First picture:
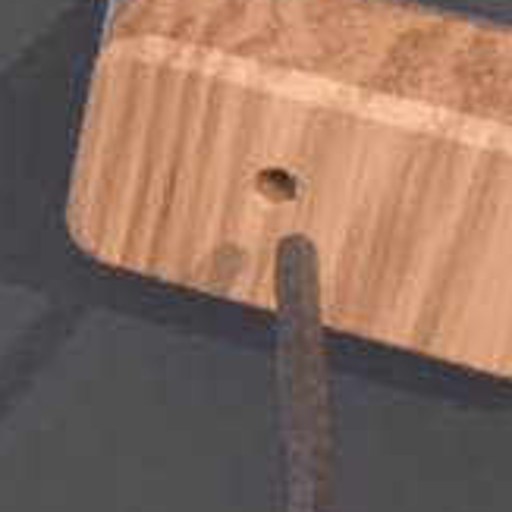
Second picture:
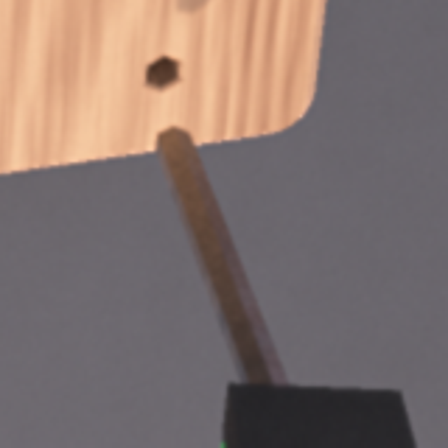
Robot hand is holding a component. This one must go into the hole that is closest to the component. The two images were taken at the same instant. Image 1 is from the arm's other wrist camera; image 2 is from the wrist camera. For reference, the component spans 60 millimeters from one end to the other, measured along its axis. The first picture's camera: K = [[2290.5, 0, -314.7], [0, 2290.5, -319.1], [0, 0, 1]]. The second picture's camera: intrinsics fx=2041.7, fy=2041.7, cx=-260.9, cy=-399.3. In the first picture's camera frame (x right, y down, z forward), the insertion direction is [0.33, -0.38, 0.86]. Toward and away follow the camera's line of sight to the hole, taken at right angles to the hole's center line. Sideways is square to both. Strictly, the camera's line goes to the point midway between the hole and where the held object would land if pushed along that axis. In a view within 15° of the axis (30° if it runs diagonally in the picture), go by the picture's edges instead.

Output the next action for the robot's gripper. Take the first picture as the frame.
Tilt the component's tail end 8 degrees left and 3 degrees towards the camera, pivoting on its tip. Move the component 2.3 mm left and 0.6 mm away from the camera. Then slide it straight in.
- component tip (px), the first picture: [295, 247]
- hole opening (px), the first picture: [274, 187]
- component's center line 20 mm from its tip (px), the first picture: [305, 443]
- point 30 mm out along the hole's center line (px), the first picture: [227, 441]
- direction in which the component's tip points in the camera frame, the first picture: [0.20, -0.45, 0.87]
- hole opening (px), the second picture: [164, 73]
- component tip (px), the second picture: [172, 139]
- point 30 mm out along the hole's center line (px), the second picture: [308, 317]
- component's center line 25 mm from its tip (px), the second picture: [251, 348]
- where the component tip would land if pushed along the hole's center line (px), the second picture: [139, 83]
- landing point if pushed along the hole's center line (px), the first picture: [305, 188]
